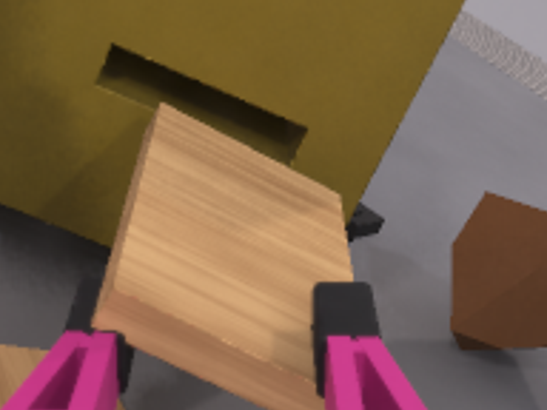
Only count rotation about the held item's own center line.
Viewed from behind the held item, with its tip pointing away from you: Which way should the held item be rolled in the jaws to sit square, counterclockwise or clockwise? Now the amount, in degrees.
Counterclockwise, 28°
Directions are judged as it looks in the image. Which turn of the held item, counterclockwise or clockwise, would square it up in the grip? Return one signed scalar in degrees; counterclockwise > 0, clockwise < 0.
28
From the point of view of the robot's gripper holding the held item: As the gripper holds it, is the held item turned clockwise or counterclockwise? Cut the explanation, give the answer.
Clockwise
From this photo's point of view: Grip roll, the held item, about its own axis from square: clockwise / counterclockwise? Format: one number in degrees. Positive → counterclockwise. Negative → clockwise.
-28
